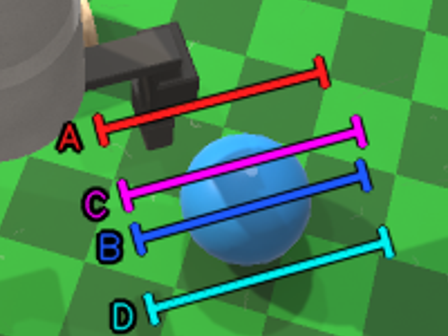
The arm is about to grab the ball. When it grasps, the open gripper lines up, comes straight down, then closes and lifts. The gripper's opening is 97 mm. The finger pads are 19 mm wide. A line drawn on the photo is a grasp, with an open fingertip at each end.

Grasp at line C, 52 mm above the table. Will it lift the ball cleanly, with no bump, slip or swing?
No
